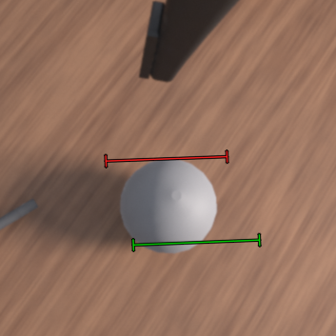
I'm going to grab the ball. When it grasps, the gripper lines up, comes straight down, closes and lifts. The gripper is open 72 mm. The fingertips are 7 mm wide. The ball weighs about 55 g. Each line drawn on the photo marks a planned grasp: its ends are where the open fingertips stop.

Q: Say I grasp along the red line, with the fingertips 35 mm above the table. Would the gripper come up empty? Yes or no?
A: Yes
